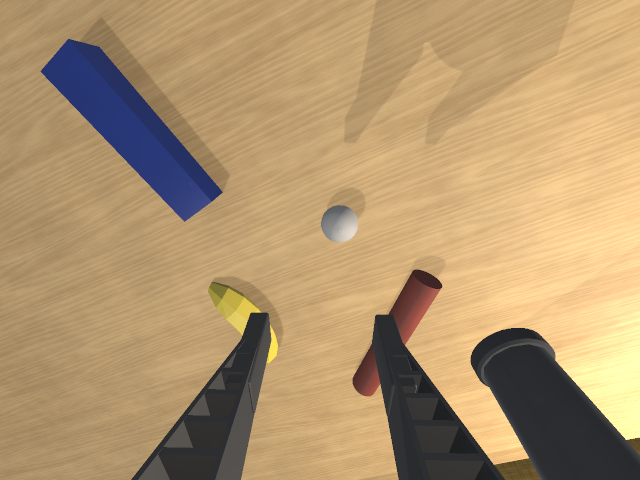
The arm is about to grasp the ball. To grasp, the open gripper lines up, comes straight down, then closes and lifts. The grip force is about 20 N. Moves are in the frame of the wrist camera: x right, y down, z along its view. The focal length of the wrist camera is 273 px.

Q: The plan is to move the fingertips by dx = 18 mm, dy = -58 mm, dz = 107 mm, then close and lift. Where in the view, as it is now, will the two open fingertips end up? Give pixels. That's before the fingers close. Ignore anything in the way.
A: (311, 227) and (370, 227)

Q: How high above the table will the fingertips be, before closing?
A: 20 mm

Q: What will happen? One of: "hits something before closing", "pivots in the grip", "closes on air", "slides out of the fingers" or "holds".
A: holds

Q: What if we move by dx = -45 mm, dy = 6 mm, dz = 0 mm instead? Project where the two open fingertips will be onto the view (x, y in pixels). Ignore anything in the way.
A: (185, 338) and (287, 340)

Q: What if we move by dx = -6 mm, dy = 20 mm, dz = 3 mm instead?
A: (260, 363) and (361, 364)

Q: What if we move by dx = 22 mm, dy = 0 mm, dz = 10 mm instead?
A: (313, 321) and (409, 323)

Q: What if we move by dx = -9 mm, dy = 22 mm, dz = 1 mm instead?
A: (252, 367) and (355, 369)

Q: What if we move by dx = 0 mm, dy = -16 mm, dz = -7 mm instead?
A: (267, 299) and (376, 301)

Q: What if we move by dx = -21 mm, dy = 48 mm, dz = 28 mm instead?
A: (245, 390) and (331, 391)

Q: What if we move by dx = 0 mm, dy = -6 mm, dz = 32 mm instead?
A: (279, 301) and (363, 303)
